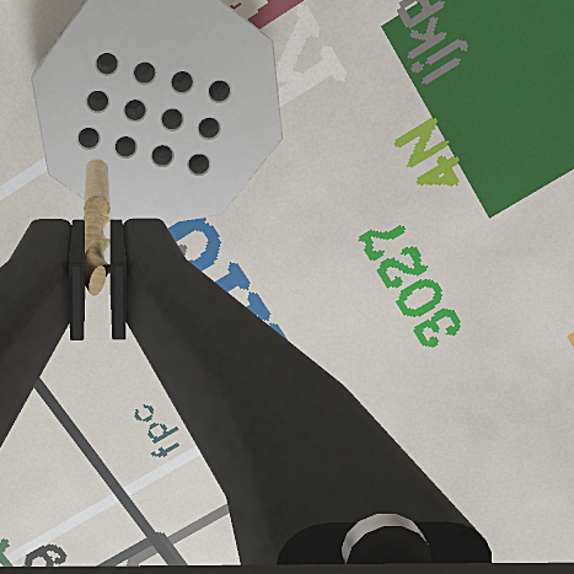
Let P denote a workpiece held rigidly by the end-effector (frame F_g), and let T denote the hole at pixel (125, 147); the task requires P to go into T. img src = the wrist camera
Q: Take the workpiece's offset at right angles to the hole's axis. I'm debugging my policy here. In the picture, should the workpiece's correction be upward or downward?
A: Downward
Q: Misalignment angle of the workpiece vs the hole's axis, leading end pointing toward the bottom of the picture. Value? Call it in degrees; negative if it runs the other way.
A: 0
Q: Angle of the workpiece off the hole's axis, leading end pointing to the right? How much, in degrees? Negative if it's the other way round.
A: 0
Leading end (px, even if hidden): [96, 169]
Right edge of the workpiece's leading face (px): [105, 169]
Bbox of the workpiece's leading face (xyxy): [87, 160, 105, 178]
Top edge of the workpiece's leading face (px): [96, 160]
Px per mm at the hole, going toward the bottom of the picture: 4.1
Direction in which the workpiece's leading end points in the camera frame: [0.00, -0.29, 0.96]
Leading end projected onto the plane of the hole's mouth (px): [96, 130]
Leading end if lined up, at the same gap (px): [131, 188]
